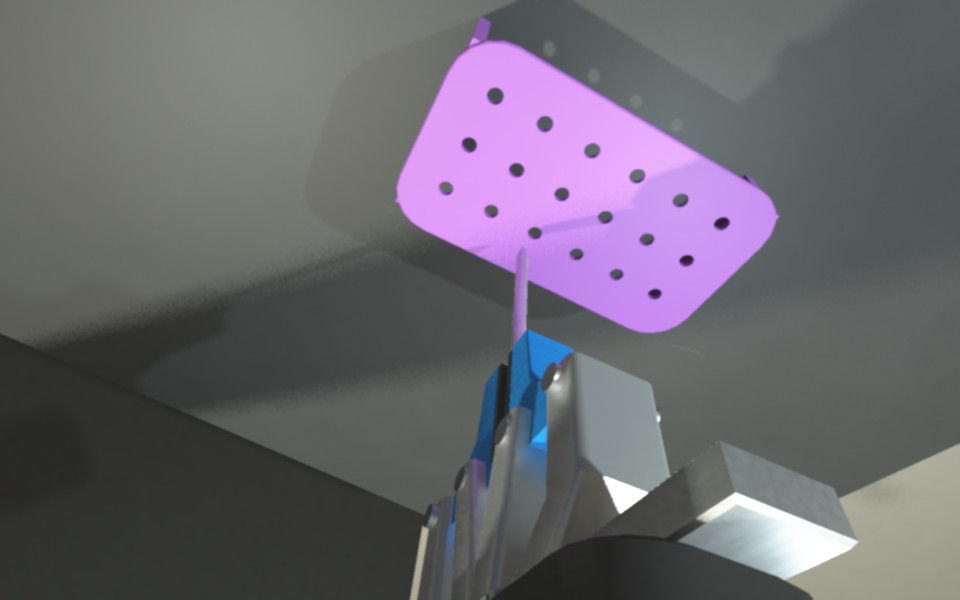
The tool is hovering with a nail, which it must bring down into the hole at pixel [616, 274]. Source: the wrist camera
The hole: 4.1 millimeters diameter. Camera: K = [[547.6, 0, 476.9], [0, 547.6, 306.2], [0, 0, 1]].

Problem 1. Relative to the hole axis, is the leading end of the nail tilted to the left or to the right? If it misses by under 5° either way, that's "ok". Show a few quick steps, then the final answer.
Leading end at x=522, y=246
30 mm back along its center line: x=519, y=319
If it were straight, that would be at x=520, y=317
The difference has a component of 1.4 px to the left
At about 4.37 px/mm, that's 1.4 / 4.37 = 0.3 mm
Its rear end leans asin(0.3 / 30) = 1° that way, so its leading end points to the right
So: ok
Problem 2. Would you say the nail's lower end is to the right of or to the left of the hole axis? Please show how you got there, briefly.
Leading end at x=522, y=246, hole at x=616, y=274
Gap along the axis ≈ 6.4 mm
Pushed straight in, it lands at x=523, y=234
Its miss has a component of 89.0 px to the left
Scale that way ≈ 3.56 px/mm
Offset = 89.0 / 3.56 = 25.0 mm
So: Left
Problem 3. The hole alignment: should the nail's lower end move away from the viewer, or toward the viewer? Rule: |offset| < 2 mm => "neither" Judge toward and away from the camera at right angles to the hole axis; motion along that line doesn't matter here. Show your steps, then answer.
Leading end at x=522, y=246, hole at x=616, y=274
Gap along the axis ≈ 6.4 mm
Pushed straight in, it lands at x=523, y=234
Its miss has a component of 49.9 px toward the viewer
Scale that way ≈ 2.93 px/mm
Offset = 49.9 / 2.93 = 17.0 mm
So: Away
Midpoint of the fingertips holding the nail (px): x=527, y=367
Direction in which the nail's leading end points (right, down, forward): [0.09, -0.64, 0.77]
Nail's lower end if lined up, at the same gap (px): x=618, y=287
